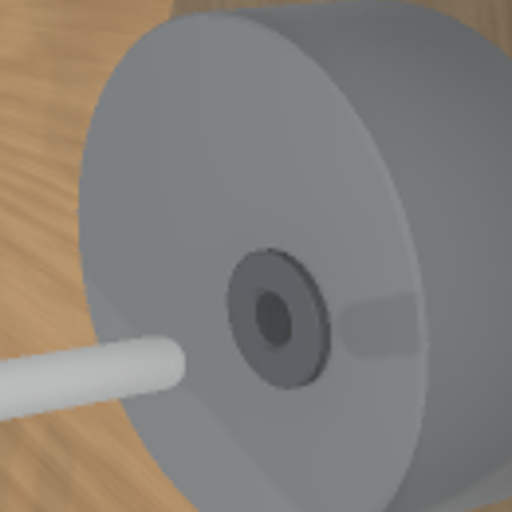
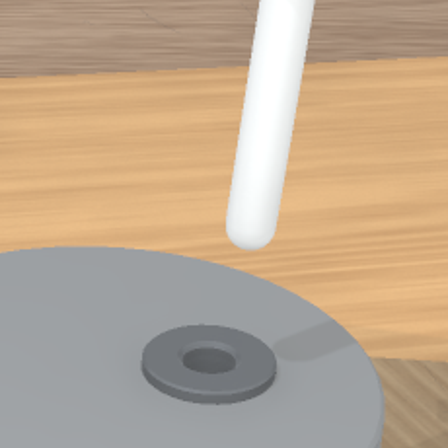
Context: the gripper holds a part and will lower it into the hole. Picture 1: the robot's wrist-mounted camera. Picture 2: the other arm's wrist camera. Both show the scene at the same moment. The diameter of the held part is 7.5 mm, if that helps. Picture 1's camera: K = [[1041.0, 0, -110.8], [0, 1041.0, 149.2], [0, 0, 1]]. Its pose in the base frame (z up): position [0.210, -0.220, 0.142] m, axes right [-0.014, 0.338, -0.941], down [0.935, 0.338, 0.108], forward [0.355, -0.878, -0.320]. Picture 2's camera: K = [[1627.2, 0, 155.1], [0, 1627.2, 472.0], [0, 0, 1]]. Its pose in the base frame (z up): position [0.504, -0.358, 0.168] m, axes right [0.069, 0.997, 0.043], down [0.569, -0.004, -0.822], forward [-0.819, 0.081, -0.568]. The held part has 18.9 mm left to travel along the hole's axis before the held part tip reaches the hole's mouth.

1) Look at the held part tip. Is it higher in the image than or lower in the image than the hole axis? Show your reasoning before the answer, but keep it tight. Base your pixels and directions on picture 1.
Tip at (178, 359), hole at (269, 319)
Gap along the axis ≈ 18.9 mm
Pushed straight in, it lands at (288, 337)
Its miss has a component of 20.6 px down in the image
Scale that way ≈ 6.92 px/mm
Offset = 20.6 / 6.92 = 3.0 mm
Answer: lower
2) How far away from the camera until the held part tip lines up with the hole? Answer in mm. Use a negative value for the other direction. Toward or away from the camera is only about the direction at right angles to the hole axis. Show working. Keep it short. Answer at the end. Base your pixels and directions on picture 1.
Picture 1: tip at (178, 359), hole at (269, 319)
Picture 2: tip at (246, 248), hole at (209, 356)
Let g be the gap along the axis, d the offset away from picture 1's camera, and s the offset downward in picture 1
s ≈ 3.0 mm
In picture 1 it looks 13.2 mm out along the axis: 0.8 g + 0.6 d - 0.01 s = 13.2
In picture 2 it looks 16.4 mm out along the axis: 0.86 g - 0.35 d - 0.36 s = 16.4
Solving: g = 19.0 mm, d = -3.3 mm
Answer: 3.3
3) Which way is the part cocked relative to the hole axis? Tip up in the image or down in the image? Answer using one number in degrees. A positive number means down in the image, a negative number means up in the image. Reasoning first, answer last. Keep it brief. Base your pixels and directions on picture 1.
Tip at (178, 359)
20 mm back along its center line: (61, 379)
If it were straight, that would be at (52, 384)
The difference has a component of 3.3 px up in the image
At about 7.67 px/mm, that's 3.3 / 7.67 = 0.4 mm
Its rear end leans asin(0.4 / 20) = 1° that way, so its tip points down in the image
Answer: 1
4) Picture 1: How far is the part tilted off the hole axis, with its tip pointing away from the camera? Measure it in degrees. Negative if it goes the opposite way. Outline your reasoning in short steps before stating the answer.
If it were straight, the part would be seen about 58° from end-on
It's seen about 51° from end-on
Its rear end leans 58 - 51 = 7° towards the camera, so its tip points away from the camera
Answer: 7
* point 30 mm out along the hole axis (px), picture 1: (94, 353)
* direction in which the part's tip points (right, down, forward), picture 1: [0.90, -0.05, 0.43]
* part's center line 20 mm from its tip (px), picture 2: (268, 116)
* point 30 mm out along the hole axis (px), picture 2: (222, 177)
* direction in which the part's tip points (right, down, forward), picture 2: [-0.13, 0.87, 0.48]
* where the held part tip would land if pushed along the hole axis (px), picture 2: (237, 358)
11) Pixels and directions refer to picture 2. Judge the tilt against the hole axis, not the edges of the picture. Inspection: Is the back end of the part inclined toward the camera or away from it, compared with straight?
The back end is inclined 6° away from the camera.
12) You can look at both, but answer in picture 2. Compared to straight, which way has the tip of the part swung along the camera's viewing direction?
Toward the camera
